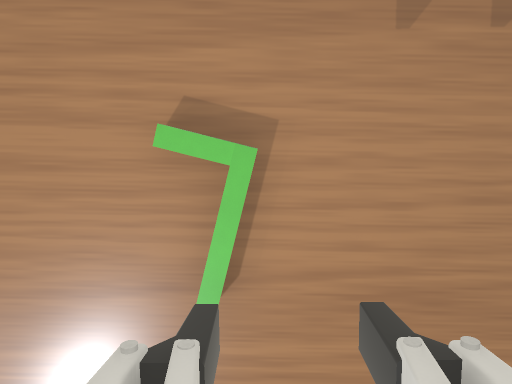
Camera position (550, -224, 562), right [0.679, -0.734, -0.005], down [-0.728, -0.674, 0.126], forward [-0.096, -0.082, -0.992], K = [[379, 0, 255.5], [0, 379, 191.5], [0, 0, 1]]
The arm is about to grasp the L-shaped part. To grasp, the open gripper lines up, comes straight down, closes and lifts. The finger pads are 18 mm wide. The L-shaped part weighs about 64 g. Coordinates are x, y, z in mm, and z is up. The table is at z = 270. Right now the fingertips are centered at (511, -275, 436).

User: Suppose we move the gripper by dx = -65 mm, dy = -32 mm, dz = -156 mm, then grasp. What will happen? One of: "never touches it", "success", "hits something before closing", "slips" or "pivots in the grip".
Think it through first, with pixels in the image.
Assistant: Open fingertips: (214, 315) and (277, 315)
Their height above the table: 10 mm
Way in: clear.
Between the pads: nothing. They close 2 mm to the side of it.
Answer: never touches it

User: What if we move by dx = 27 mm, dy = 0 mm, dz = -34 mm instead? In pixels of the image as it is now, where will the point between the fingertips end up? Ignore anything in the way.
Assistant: (325, 246)

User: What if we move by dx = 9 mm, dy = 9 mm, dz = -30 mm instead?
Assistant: (281, 265)

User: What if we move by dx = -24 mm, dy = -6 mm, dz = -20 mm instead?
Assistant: (256, 353)

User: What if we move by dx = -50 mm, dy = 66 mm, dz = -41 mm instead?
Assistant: (100, 266)
